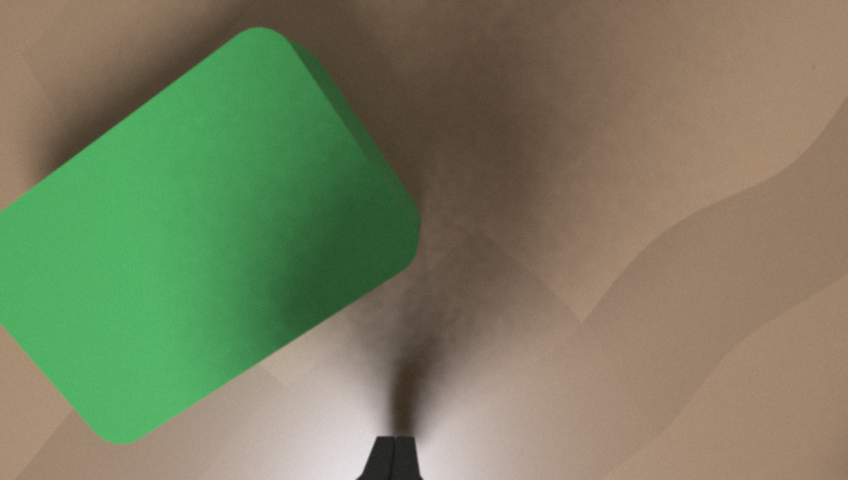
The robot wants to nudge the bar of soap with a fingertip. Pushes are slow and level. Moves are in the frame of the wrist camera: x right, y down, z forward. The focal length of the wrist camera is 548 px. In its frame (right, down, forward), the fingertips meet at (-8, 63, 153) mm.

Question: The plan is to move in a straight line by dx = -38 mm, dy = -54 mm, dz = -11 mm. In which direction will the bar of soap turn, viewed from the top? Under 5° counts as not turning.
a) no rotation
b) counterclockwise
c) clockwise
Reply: a

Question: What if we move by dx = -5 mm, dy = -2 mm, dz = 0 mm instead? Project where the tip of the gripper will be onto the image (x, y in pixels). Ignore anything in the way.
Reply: (377, 459)

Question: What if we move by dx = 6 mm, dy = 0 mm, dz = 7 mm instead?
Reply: (417, 455)
